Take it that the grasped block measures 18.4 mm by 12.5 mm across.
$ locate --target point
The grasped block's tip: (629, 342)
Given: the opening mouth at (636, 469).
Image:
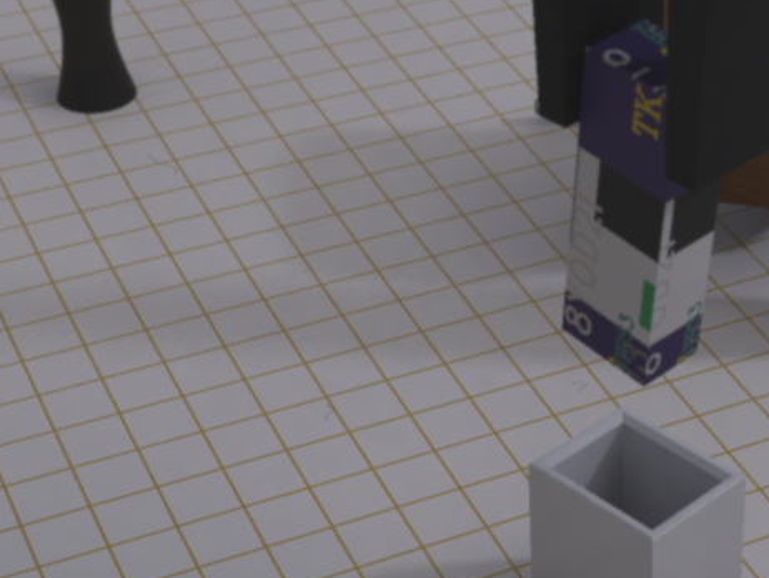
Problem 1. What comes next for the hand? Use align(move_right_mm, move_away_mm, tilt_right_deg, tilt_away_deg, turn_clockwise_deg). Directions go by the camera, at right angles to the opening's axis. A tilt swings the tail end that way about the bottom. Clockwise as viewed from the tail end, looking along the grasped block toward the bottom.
align(1.5, 3.2, -5, 6, 0)

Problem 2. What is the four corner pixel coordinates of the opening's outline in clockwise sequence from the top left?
(551, 462), (622, 417), (723, 475), (651, 524)

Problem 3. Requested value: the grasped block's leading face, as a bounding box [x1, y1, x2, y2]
[561, 297, 696, 388]

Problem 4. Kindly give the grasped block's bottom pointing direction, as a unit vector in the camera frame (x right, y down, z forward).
[-0.11, 0.74, 0.66]

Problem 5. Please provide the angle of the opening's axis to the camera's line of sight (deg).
51

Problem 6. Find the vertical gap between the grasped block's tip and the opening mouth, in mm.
29

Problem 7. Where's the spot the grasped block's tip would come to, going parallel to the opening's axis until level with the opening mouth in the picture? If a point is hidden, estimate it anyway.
(628, 481)
